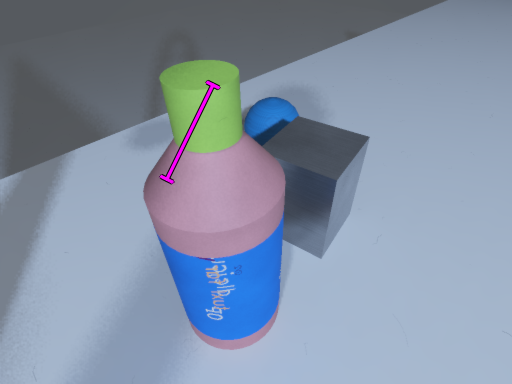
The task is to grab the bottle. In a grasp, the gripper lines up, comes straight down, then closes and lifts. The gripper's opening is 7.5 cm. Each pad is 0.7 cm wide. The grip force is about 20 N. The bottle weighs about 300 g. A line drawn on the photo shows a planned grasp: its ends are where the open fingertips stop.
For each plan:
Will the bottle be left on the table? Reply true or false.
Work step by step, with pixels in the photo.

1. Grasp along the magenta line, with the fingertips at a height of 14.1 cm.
Open fingertips: (166, 179) and (212, 85)
Way in: clear.
The fingers overlap it by 2.2 cm from their tips.
Width at the pads: 2.7 cm
Once gripped, the pads press on it head-on.
Weight: about 300 g
Center of mass: (224, 243), 0.7 cm horizontally from the middle of where it's gripped
The pads can hold that.
Answer: false
